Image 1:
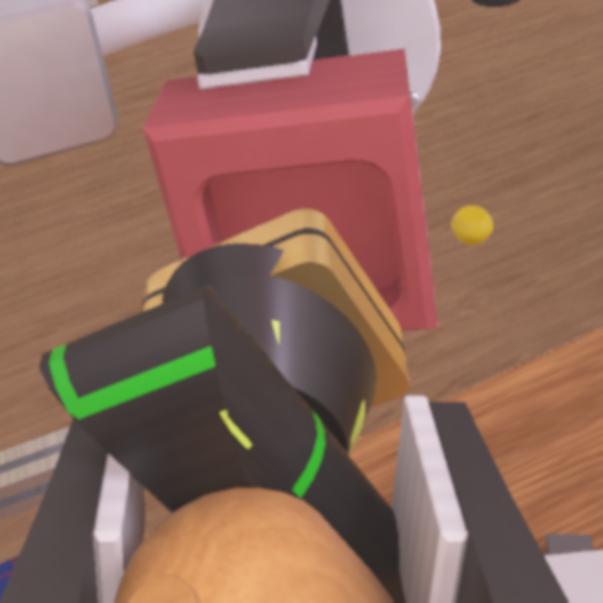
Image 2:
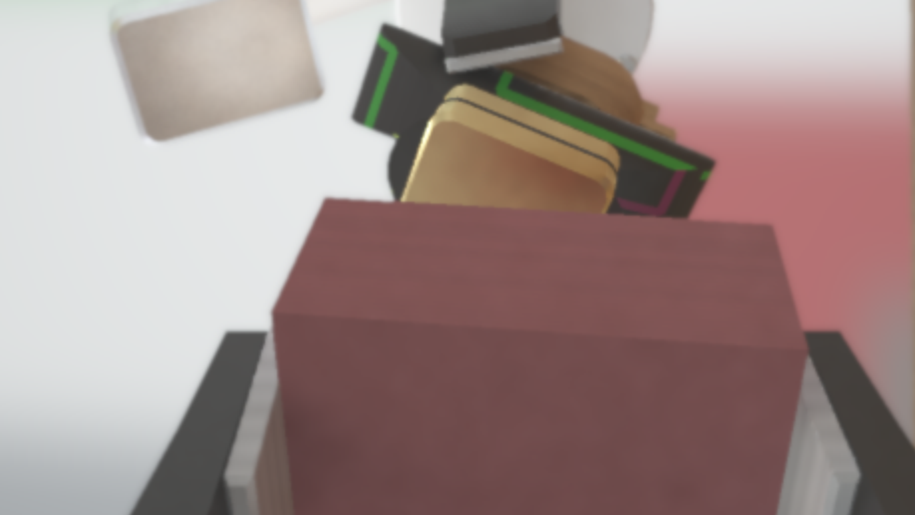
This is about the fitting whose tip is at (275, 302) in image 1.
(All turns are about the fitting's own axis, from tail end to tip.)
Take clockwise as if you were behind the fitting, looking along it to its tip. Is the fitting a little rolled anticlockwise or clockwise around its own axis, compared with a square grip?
anticlockwise
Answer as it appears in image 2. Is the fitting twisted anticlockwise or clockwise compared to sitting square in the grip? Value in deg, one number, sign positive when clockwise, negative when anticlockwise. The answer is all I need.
+32
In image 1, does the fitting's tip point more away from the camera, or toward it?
away
